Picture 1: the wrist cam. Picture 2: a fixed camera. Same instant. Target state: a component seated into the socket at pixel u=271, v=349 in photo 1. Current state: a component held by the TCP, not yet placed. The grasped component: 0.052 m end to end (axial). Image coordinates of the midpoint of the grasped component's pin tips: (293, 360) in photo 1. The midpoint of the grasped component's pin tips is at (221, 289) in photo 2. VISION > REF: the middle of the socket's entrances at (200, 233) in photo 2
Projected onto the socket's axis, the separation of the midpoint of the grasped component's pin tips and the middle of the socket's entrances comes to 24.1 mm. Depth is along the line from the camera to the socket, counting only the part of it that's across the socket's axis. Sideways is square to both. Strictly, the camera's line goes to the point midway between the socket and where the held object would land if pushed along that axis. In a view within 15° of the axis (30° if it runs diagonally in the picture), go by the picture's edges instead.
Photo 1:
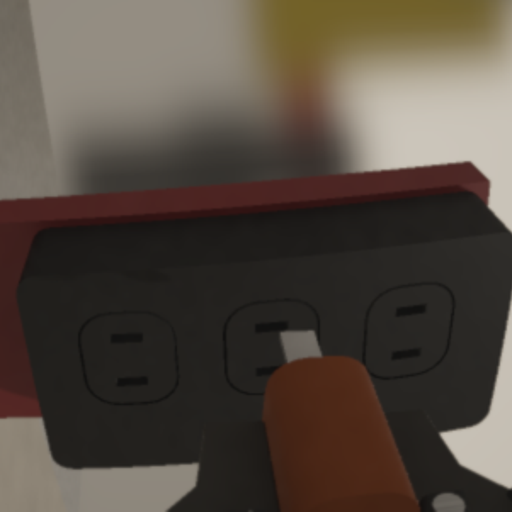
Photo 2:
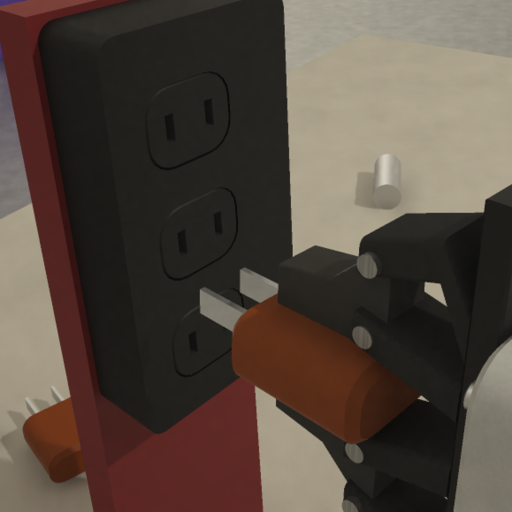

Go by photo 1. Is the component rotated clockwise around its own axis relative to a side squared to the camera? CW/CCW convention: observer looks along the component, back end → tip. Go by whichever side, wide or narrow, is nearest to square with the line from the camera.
yes
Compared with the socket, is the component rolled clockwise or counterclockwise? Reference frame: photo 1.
clockwise
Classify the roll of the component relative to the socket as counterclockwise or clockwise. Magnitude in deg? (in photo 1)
clockwise, 5°
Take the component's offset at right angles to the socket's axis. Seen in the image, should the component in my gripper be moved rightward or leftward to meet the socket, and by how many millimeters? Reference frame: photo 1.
Leftward, 4 mm
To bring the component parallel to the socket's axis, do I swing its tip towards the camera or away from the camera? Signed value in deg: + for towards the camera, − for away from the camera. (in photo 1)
1
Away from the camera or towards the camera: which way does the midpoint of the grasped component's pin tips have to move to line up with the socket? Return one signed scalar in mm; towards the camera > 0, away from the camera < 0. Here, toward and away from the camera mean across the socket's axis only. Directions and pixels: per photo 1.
-15
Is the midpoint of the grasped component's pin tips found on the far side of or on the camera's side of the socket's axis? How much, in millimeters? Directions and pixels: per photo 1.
camera's side, 15 mm
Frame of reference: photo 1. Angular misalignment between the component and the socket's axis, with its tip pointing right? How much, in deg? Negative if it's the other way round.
0
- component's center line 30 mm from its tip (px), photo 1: (321, 471)
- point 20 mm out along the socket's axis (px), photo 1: (284, 405)
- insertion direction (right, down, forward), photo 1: [0.00, -0.30, 0.95]
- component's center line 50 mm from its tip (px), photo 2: (395, 381)
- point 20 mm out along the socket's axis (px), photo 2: (254, 259)
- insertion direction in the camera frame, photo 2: [-0.76, -0.27, 0.59]
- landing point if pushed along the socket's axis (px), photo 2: (155, 254)
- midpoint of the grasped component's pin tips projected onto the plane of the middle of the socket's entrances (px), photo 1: (275, 293)
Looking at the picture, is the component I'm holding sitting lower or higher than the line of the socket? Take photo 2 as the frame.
lower
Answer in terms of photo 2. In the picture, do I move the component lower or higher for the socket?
Move it higher in the picture.
